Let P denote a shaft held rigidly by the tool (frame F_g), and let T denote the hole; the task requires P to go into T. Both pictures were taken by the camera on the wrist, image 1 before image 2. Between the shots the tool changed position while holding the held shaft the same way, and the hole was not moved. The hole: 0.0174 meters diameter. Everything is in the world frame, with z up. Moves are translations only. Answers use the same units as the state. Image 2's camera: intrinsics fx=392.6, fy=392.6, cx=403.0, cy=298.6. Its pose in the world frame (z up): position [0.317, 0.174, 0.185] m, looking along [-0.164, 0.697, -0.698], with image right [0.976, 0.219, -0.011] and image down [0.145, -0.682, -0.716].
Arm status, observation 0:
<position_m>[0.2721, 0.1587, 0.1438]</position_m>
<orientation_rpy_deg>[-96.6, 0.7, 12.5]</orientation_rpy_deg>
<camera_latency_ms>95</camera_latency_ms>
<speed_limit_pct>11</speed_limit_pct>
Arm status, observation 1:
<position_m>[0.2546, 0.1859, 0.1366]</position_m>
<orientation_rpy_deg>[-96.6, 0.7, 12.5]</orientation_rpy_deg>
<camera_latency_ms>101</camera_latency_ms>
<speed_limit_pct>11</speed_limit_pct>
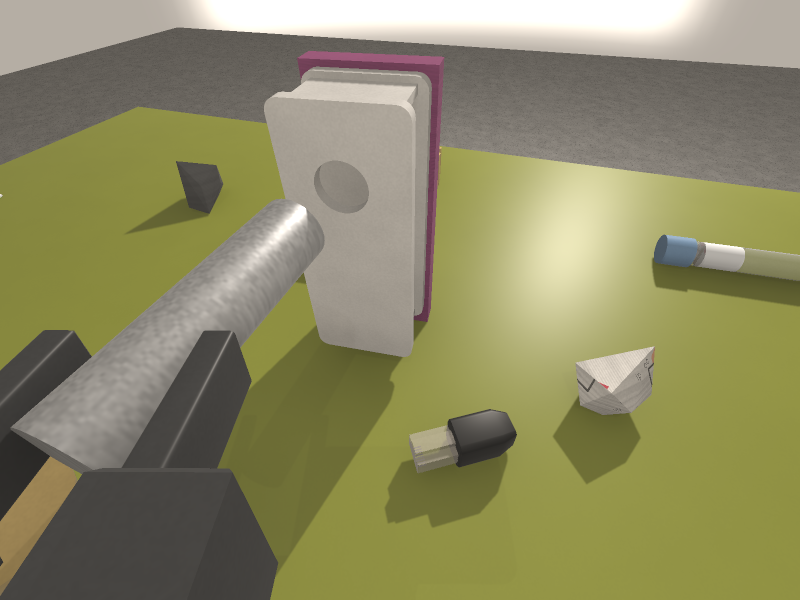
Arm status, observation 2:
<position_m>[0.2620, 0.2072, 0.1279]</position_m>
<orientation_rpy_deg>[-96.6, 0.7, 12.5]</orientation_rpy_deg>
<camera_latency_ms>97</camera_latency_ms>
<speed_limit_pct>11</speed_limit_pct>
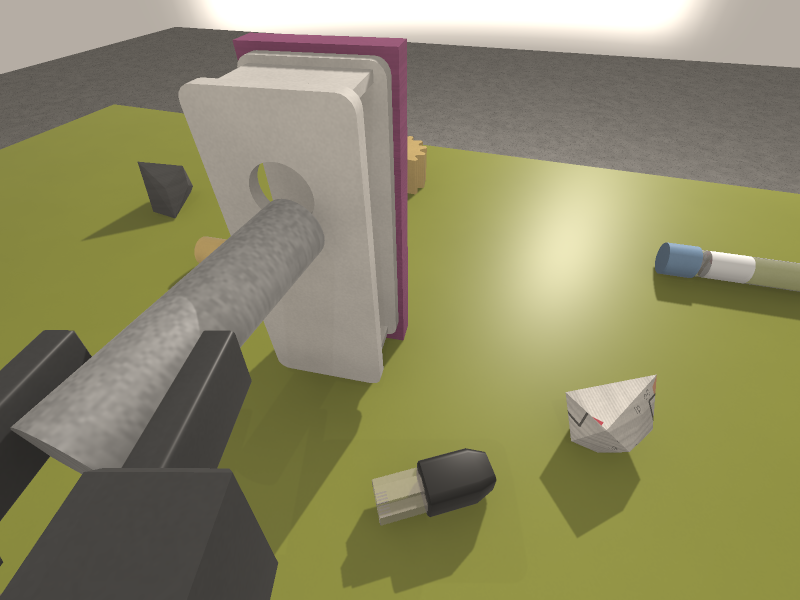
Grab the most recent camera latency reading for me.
97 ms
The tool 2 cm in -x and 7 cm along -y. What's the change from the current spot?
[-0.0200, -0.0700, 0.0000]
